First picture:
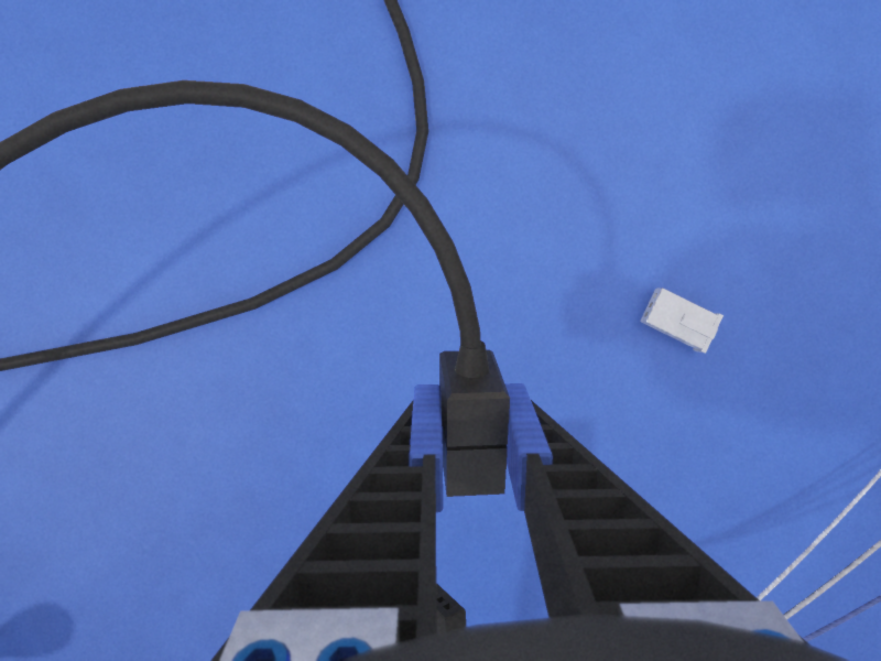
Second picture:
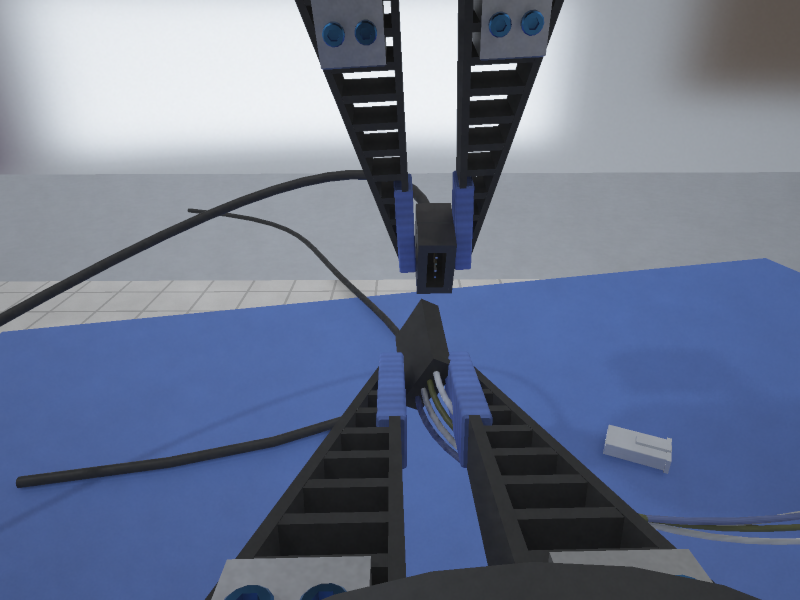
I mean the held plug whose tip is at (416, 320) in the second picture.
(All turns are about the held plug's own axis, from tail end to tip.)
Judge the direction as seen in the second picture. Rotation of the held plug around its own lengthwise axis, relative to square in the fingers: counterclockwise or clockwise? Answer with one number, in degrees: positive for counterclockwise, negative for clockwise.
-29

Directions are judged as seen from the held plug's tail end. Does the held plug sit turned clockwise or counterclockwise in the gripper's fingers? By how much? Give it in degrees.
Clockwise, 29 degrees

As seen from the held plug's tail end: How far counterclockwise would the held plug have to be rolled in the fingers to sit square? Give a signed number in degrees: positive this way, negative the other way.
+29
